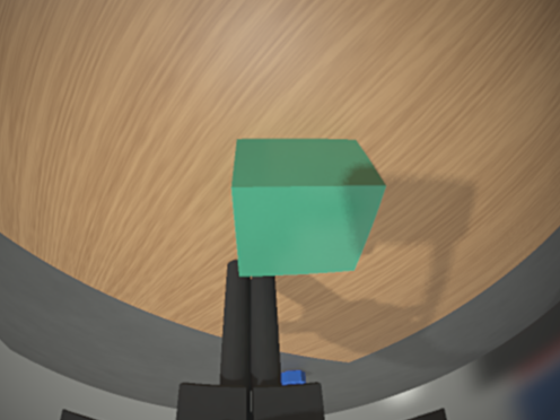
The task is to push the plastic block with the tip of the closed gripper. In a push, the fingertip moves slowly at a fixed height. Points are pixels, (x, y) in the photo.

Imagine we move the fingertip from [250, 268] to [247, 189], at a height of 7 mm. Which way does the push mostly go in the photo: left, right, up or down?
up

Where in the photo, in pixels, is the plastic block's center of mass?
[299, 207]

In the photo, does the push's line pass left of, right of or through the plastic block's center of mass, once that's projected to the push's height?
Left of it

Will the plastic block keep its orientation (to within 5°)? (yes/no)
no
